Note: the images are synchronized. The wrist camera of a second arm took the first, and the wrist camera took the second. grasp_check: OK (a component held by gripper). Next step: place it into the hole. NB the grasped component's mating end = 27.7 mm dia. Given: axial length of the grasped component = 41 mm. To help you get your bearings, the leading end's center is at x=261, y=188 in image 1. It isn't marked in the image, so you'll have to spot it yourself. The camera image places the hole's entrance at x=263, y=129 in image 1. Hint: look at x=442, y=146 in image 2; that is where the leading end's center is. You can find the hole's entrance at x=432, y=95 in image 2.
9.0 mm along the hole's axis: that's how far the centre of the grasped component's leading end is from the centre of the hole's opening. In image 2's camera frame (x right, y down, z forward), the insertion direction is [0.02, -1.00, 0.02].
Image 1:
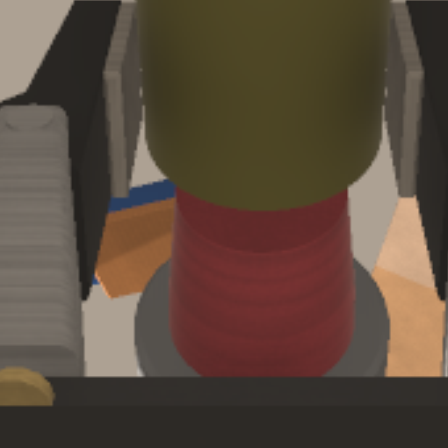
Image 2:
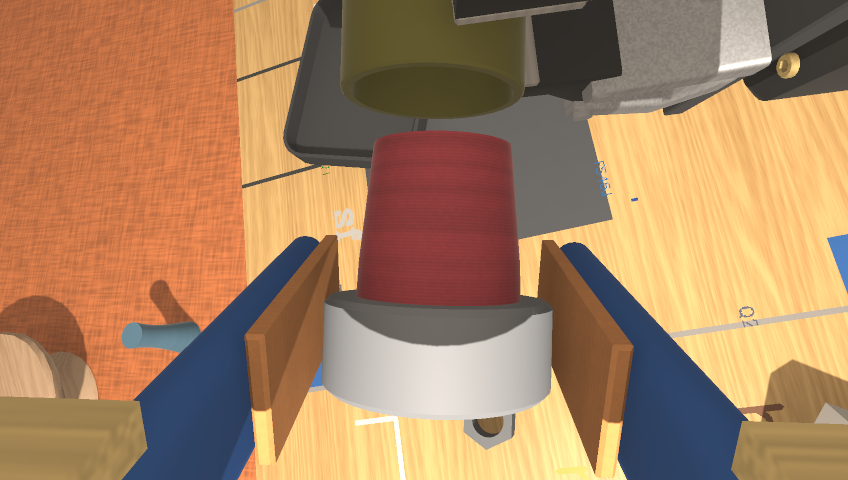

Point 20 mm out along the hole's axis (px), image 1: x=263, y=234
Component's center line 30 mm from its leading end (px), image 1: x=261, y=331
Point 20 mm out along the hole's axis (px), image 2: x=429, y=209
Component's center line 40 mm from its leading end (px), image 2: x=435, y=377
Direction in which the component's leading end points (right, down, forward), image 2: [0.03, -1.00, 0.02]
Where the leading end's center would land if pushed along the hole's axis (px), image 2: x=443, y=95
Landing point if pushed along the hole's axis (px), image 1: x=261, y=139
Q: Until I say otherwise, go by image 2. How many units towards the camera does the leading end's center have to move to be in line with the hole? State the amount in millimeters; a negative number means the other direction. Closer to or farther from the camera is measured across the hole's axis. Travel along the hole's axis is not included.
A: 0
